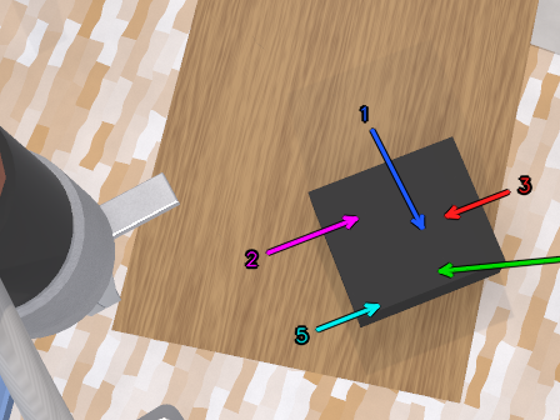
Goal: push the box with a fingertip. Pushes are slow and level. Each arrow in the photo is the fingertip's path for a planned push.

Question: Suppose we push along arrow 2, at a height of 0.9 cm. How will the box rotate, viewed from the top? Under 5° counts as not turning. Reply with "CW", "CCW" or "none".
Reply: CW
